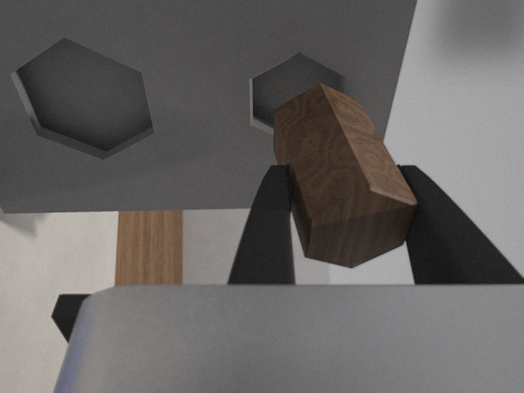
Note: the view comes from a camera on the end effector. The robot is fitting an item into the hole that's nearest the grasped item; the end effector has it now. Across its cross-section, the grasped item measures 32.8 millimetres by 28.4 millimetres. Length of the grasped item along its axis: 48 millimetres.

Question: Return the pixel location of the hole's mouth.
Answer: (296,102)
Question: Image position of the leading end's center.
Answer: (314,124)
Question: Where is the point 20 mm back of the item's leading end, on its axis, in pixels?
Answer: (330,163)
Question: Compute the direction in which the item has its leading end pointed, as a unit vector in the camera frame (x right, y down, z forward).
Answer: [-0.16, -0.70, 0.70]
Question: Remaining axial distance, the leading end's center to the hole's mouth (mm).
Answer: 7 mm
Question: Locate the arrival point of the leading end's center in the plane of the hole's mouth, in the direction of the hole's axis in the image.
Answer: (312,112)
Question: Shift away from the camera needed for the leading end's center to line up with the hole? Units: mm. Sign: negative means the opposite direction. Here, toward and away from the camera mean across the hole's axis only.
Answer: -6
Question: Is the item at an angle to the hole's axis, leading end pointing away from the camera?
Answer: no
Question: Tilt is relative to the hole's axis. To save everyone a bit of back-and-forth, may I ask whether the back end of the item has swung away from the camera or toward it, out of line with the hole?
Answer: Away
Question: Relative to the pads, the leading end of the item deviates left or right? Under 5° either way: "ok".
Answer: left
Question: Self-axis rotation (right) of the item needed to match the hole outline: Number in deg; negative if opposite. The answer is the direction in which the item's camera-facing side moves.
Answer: 0
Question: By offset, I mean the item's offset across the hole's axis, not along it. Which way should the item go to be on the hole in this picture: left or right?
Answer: left
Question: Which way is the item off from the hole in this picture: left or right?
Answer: right
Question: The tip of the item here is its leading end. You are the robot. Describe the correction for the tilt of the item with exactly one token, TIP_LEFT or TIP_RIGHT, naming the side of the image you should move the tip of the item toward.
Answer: TIP_RIGHT
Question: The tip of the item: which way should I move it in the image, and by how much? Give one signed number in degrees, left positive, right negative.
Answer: -8°
